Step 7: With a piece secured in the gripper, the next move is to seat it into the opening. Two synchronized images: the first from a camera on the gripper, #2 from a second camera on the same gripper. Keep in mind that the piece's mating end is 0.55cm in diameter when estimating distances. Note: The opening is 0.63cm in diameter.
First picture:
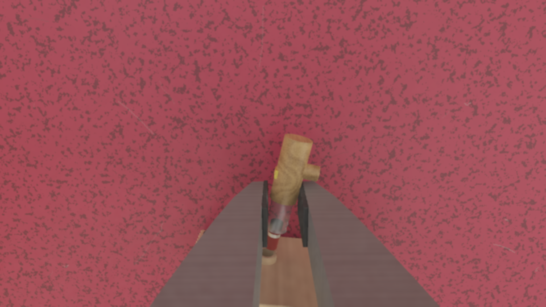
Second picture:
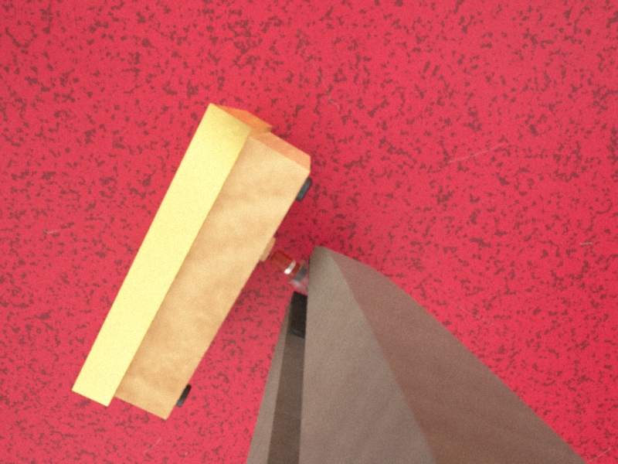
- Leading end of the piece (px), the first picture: [270, 246]
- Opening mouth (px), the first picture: [266, 252]
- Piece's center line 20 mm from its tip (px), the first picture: [281, 205]
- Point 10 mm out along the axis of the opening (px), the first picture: [269, 231]
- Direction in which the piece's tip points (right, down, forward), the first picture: [-0.22, 0.94, 0.27]
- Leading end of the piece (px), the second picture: [273, 255]
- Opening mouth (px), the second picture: [269, 250]
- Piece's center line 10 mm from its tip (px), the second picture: [296, 271]
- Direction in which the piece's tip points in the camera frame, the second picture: [-0.79, -0.59, -0.16]
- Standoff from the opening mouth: 2.1 mm
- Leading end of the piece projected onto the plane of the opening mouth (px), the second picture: [268, 252]
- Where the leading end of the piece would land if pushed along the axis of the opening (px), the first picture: [270, 250]
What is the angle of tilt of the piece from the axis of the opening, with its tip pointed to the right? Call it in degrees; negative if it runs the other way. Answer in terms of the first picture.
-7.4
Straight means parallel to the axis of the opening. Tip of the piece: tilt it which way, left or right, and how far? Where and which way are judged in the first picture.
7.4° to the right
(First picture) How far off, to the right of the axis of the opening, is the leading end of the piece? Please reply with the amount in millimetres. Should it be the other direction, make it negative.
1.3
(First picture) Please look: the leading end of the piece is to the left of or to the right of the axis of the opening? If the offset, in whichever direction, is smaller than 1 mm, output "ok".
Right
